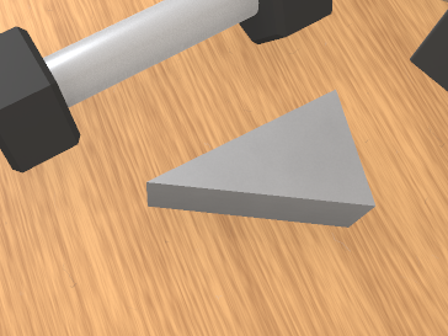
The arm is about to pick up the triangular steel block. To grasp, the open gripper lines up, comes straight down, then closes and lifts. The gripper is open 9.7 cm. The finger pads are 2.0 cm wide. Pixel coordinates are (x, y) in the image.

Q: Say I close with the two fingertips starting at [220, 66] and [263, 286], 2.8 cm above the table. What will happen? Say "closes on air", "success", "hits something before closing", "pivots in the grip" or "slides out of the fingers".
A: success
